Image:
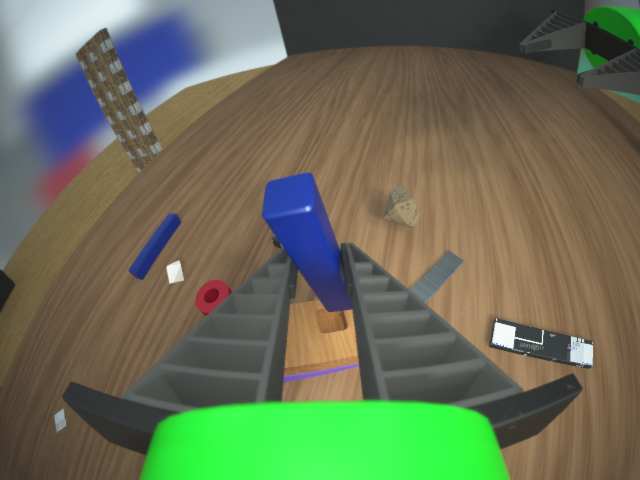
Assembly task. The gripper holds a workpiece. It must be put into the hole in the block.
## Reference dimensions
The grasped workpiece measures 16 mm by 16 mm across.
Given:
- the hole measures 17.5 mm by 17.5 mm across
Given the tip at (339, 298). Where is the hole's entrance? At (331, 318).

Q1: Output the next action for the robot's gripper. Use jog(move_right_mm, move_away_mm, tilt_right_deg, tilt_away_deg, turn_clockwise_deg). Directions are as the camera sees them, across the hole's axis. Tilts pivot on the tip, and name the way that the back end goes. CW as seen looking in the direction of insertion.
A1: jog(-3.9, -0.5, 12, 12, -10)
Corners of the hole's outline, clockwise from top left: (315, 308), (342, 304), (348, 327), (320, 332)
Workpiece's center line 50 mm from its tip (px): (318, 255)
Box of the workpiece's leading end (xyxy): [326, 284, 353, 311]
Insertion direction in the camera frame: [0.01, 0.68, 0.74]
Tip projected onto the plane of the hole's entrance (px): (337, 317)
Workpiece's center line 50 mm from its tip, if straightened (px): (345, 235)
